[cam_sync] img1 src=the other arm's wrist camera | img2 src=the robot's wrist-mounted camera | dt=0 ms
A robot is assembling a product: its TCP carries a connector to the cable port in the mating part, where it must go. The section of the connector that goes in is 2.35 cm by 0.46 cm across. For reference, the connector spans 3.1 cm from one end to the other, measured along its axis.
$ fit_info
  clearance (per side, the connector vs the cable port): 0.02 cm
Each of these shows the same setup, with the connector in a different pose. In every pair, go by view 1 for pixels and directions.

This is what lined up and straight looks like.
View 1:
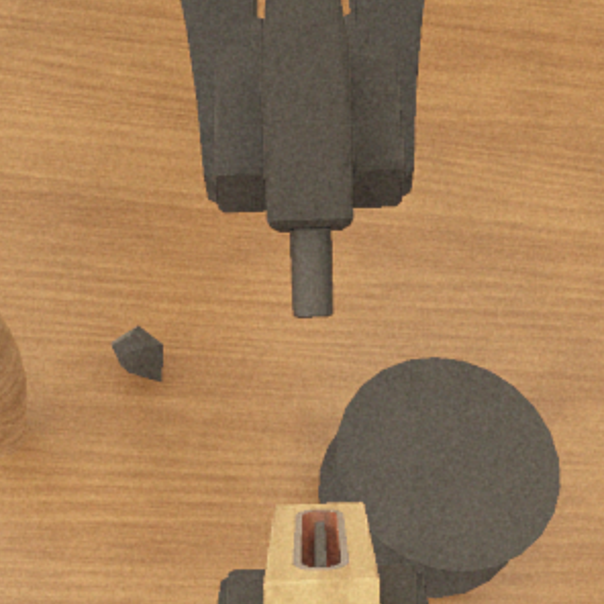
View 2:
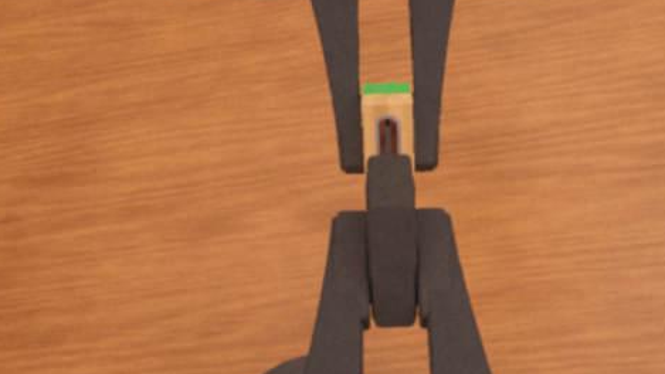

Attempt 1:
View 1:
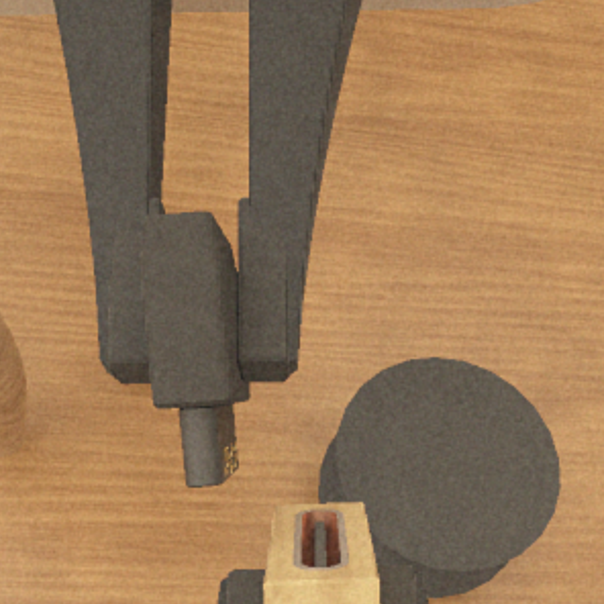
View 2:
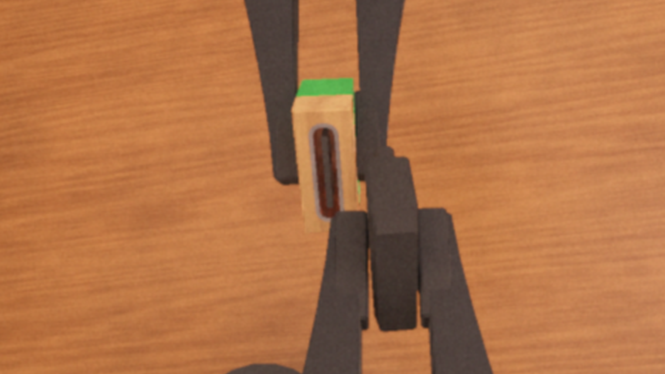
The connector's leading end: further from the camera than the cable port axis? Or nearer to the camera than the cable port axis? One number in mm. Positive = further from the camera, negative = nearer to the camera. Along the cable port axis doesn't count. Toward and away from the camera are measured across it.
1
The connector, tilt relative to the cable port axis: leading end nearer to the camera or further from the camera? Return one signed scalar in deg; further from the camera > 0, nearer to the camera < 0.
-8.8
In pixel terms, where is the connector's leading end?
(214, 477)
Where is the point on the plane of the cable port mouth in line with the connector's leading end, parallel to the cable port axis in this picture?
(219, 538)

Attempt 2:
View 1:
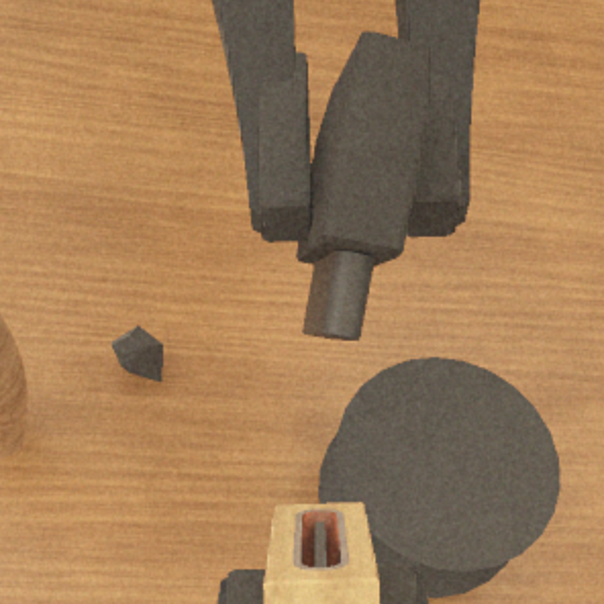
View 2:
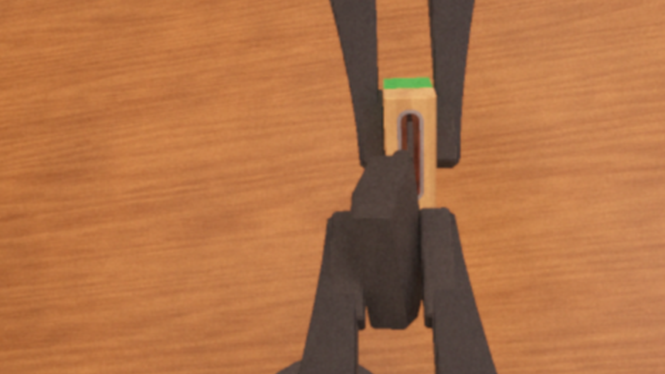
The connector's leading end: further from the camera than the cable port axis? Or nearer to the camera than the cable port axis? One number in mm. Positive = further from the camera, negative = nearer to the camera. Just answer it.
1
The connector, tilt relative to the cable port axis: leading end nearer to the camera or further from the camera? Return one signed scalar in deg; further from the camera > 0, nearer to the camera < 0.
-6.4
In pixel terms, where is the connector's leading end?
(328, 337)
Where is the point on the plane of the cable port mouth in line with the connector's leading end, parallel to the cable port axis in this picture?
(333, 534)

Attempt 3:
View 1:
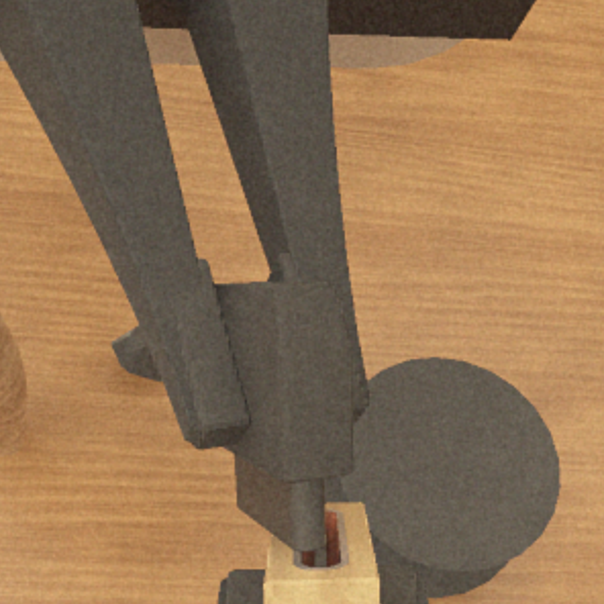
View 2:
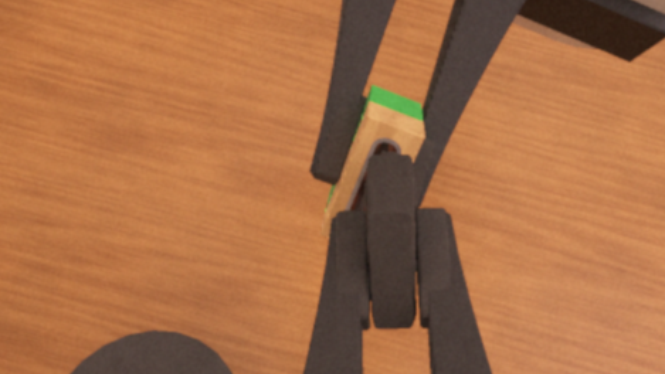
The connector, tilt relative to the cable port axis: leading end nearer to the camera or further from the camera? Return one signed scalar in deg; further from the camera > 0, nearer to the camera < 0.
0.0
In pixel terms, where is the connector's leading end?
(278, 525)
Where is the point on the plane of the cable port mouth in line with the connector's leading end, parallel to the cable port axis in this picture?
(279, 538)
